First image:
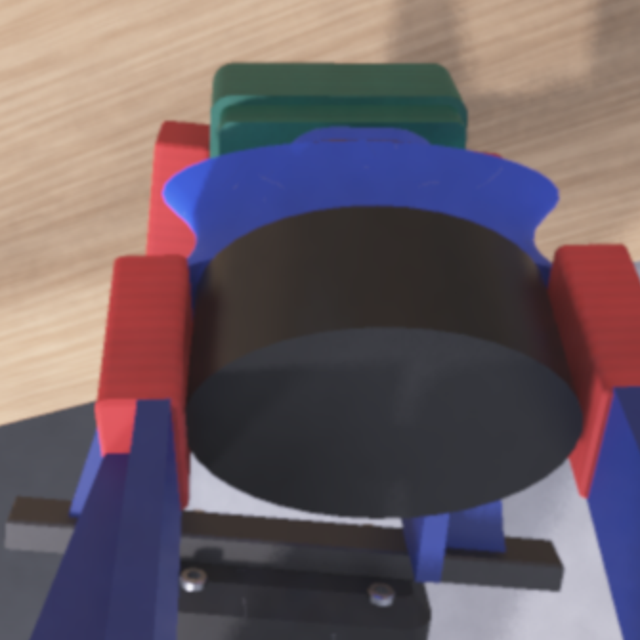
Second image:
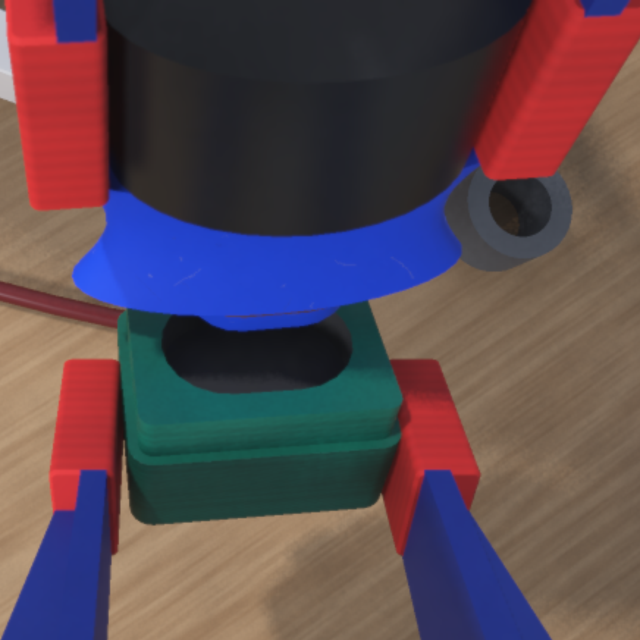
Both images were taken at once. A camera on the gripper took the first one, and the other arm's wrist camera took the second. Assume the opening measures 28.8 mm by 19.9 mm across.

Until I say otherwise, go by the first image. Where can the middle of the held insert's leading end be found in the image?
[358, 172]
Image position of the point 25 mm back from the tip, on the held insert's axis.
[368, 274]
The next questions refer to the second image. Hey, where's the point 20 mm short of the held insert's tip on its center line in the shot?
[279, 198]
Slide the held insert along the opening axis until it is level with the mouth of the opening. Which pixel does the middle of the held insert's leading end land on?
[262, 302]
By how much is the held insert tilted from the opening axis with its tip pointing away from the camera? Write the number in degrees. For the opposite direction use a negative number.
+9.8
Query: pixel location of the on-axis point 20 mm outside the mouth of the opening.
[270, 239]
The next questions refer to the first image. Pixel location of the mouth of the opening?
[340, 208]
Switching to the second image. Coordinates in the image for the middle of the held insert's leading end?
[264, 286]
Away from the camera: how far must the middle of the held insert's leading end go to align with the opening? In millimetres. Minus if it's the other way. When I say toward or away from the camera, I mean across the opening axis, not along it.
-8
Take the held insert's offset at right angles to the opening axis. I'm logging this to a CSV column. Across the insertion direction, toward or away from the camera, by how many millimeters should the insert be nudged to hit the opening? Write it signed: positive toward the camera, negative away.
8
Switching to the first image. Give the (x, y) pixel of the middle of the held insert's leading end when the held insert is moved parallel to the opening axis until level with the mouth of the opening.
[356, 162]
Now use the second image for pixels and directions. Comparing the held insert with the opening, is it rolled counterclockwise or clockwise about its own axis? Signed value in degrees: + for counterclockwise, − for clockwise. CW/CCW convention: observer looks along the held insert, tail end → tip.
+0.1
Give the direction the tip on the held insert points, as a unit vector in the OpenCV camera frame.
[0.00, 0.54, 0.84]
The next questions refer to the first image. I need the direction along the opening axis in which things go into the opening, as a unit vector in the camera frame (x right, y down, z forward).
[-0.03, -0.44, 0.90]
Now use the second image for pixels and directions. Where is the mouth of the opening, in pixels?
[256, 340]
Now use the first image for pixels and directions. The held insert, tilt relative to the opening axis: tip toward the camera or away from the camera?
toward
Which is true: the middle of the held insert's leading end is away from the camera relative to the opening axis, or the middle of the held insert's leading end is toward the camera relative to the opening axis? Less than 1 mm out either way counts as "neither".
toward
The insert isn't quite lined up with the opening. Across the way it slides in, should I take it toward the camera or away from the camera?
away
